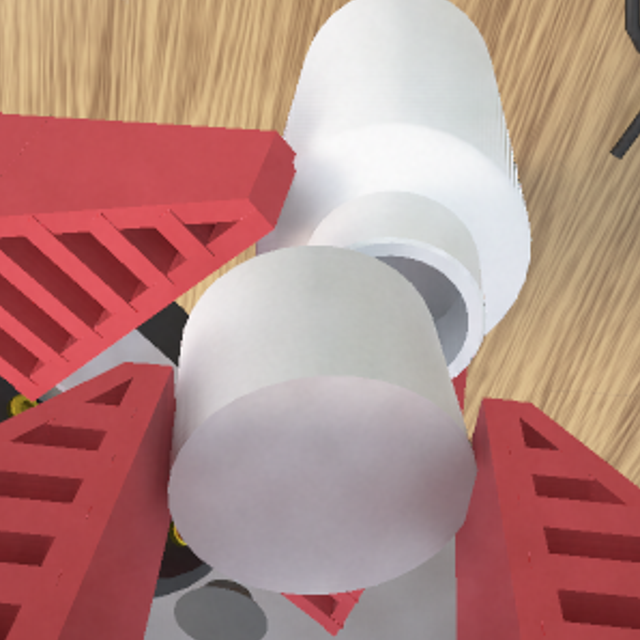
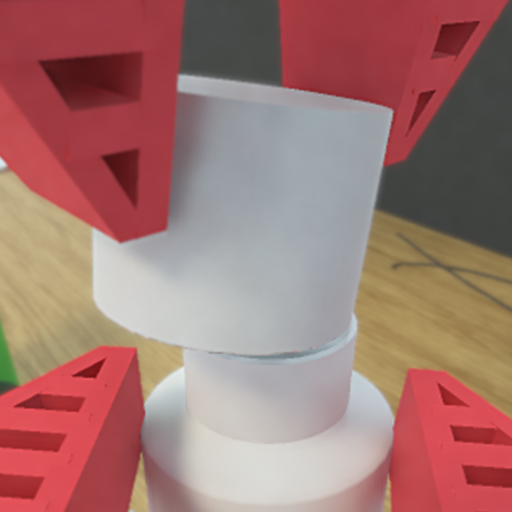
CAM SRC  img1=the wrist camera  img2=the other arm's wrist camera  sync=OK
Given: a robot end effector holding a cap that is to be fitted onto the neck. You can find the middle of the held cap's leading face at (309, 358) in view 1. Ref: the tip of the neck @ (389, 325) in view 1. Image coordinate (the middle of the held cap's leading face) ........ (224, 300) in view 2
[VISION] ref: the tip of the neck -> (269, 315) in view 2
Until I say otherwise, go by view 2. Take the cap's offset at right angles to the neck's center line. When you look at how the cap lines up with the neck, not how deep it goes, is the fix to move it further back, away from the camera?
Yes

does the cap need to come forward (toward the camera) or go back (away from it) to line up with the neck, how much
back, 7.6 mm

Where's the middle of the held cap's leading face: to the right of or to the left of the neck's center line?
Left

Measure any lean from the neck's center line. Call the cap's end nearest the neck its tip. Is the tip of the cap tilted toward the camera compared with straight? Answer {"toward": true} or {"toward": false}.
{"toward": true}

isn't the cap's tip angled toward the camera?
yes

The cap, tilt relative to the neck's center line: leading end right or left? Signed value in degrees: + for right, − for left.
-6

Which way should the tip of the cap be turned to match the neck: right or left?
Right
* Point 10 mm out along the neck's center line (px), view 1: (387, 374)
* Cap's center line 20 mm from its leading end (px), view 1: (321, 474)
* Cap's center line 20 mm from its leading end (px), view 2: (242, 124)
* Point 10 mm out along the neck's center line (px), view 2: (270, 245)
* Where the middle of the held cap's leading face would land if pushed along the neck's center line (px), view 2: (225, 343)
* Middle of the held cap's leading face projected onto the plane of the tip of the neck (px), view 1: (313, 329)
